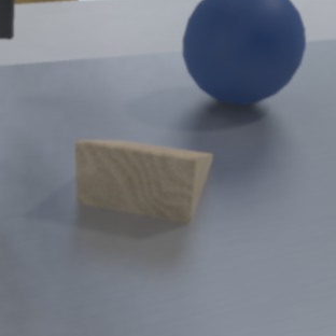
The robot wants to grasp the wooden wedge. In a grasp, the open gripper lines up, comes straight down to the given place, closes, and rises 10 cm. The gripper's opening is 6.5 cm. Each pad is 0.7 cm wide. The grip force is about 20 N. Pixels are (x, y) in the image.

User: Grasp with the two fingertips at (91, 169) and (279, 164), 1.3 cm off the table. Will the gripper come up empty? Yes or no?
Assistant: Yes
